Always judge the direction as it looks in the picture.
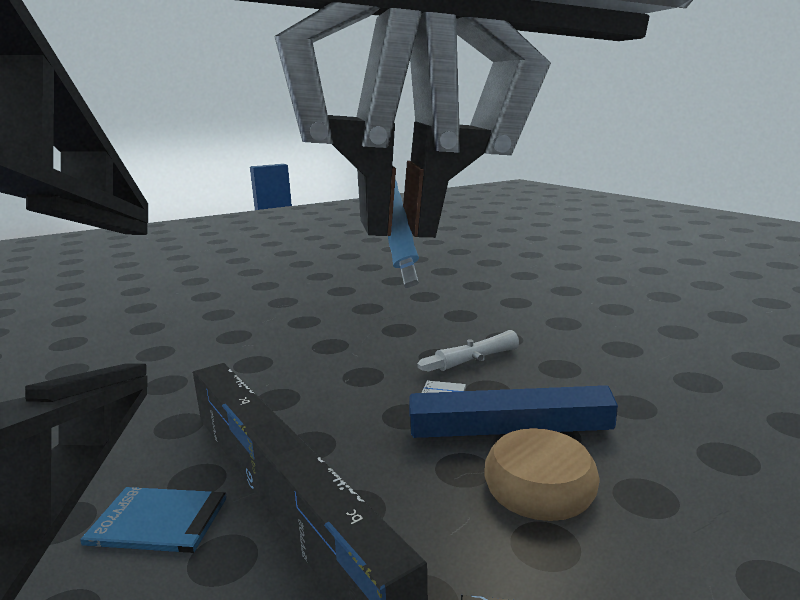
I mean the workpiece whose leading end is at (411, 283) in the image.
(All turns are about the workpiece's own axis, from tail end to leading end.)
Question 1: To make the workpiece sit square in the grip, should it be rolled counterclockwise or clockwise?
clockwise
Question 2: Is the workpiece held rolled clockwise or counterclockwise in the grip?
counterclockwise
